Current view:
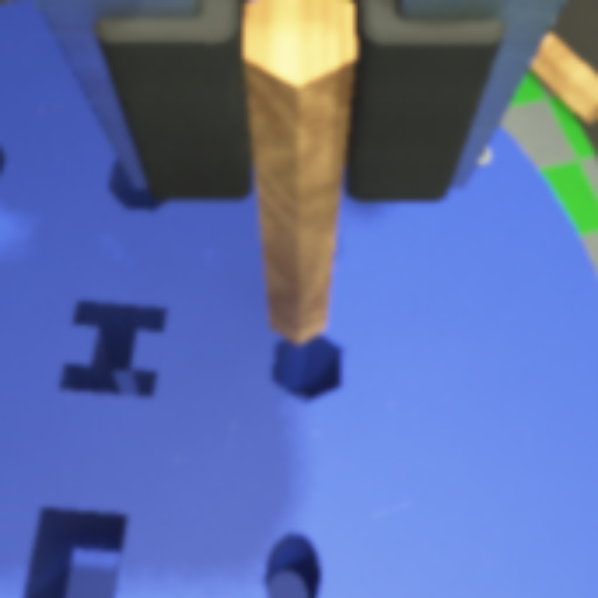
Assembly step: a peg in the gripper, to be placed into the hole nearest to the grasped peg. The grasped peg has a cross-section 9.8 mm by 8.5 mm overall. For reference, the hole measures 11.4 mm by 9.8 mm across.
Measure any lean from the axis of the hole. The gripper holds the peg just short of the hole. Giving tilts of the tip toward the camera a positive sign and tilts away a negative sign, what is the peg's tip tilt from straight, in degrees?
-6°
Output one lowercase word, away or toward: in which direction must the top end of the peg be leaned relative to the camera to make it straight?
away
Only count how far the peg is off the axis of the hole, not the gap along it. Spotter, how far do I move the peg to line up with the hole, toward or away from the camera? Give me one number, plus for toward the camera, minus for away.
+6.9 mm
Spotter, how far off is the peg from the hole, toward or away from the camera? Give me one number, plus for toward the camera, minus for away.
-6.9 mm
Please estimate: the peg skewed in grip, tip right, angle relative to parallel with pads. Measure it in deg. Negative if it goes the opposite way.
0
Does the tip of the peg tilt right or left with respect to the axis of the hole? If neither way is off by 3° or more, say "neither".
neither
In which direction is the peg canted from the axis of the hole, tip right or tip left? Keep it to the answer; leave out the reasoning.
right
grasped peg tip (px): [298, 312]
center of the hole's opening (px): [307, 364]
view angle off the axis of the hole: 19°
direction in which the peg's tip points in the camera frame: [0.00, 0.46, 0.89]
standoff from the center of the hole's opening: 2.0 mm
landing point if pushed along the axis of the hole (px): [297, 317]
